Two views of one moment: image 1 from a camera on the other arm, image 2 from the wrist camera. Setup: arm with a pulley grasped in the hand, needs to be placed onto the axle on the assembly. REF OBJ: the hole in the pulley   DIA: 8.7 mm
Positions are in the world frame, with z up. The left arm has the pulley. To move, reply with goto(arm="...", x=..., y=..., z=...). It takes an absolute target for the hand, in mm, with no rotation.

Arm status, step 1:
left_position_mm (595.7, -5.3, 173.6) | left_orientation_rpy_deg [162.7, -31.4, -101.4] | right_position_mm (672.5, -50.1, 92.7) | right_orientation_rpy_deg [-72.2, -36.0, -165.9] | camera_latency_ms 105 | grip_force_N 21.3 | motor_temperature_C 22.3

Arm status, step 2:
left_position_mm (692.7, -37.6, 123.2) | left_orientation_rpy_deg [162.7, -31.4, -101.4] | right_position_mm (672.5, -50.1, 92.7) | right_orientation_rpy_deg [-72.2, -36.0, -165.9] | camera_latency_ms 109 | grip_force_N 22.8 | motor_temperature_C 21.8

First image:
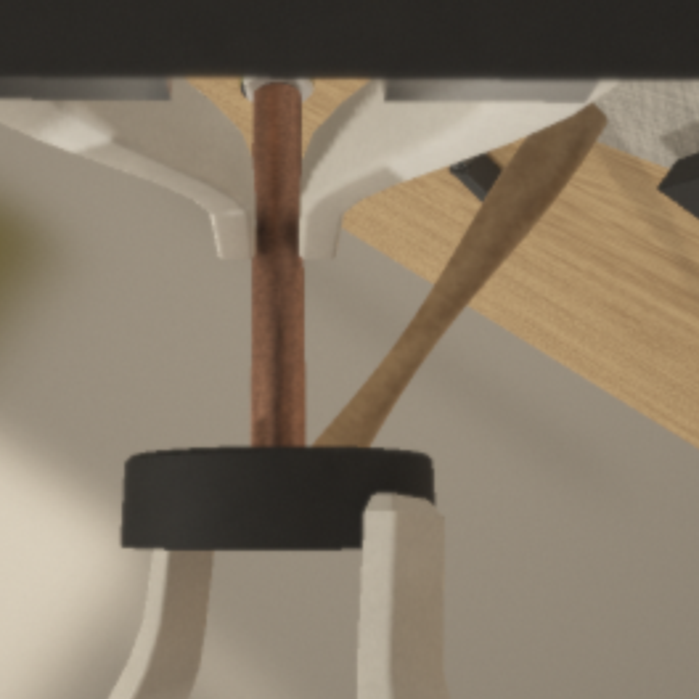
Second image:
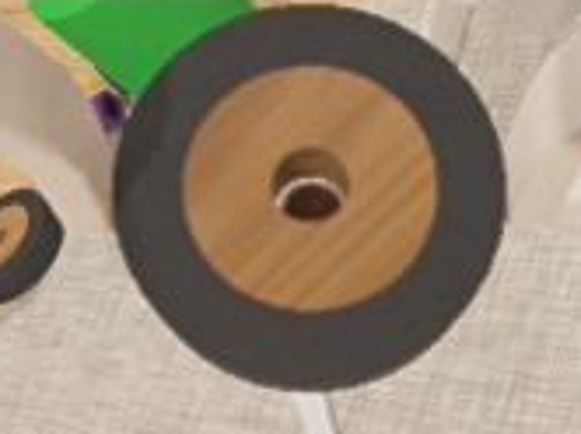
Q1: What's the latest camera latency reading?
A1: 109 ms
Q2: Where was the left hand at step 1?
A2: (595.7, -5.3, 173.6)
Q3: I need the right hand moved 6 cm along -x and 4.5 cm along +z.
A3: goto(arm="right", x=612.5, y=-50.1, z=137.7)
